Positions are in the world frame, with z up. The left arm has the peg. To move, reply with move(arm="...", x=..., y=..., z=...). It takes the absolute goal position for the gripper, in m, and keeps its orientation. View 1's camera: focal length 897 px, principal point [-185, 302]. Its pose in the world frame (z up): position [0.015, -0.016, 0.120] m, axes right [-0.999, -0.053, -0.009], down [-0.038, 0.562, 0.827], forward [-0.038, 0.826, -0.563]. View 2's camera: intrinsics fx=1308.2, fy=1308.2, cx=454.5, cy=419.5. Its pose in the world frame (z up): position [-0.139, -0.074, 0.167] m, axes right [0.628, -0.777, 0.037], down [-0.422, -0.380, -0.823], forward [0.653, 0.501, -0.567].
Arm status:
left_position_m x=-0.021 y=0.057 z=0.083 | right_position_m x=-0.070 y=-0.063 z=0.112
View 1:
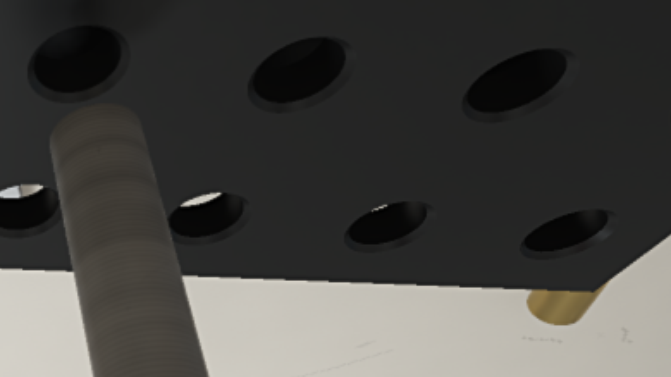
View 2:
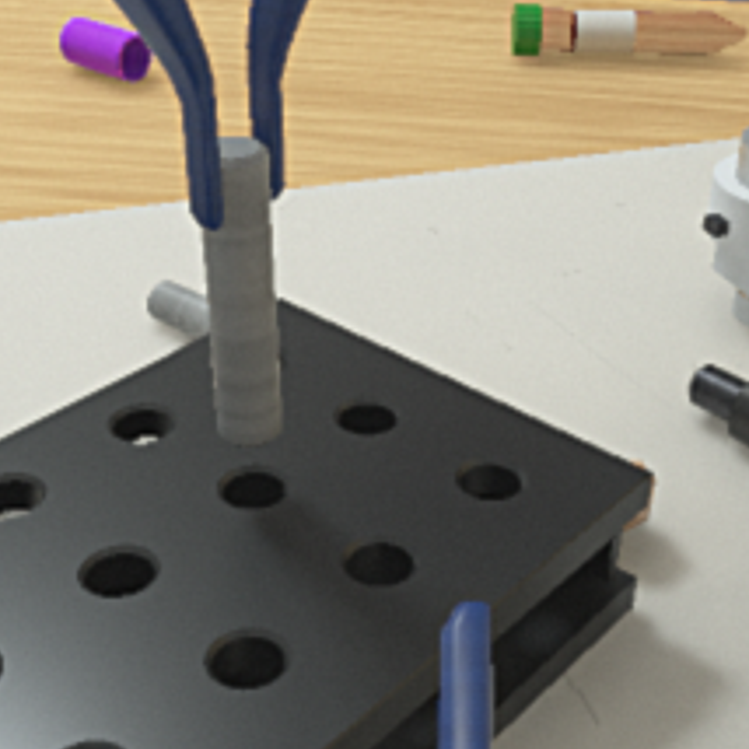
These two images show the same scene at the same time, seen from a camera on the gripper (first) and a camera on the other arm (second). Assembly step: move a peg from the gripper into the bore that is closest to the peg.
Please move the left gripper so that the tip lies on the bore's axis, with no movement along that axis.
move(arm="left", x=-0.021, y=0.057, z=0.083)
